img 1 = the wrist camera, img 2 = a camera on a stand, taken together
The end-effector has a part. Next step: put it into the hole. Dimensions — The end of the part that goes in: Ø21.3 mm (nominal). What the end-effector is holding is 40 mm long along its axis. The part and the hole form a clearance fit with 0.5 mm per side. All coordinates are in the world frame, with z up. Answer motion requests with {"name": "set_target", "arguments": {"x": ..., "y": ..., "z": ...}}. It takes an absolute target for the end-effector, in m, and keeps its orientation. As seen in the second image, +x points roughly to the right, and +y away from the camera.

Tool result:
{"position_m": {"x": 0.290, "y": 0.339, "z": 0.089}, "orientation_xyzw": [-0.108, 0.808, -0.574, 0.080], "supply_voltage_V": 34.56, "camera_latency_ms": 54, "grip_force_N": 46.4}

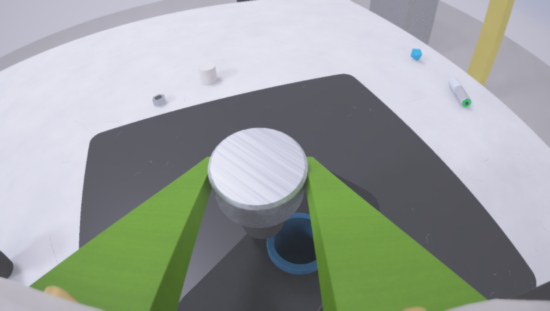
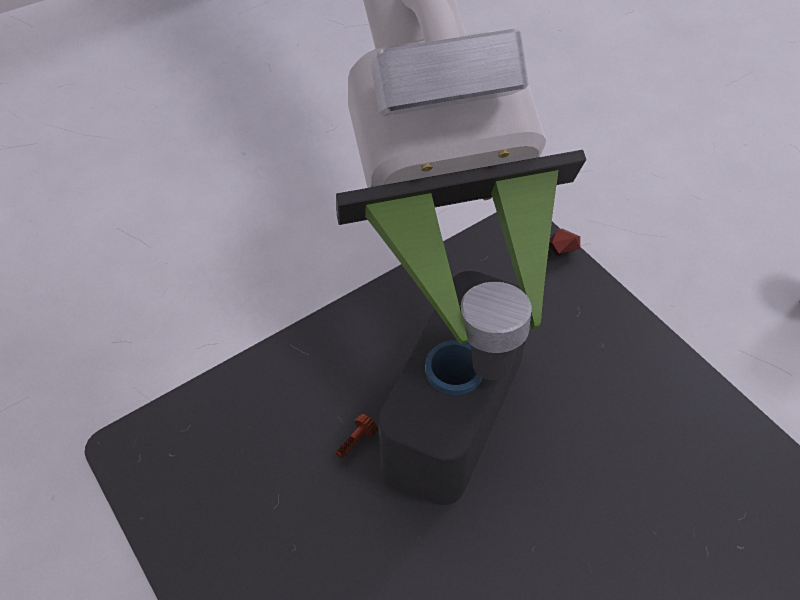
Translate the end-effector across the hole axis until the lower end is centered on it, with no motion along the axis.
{"name": "set_target", "arguments": {"x": 0.273, "y": 0.342, "z": 0.089}}
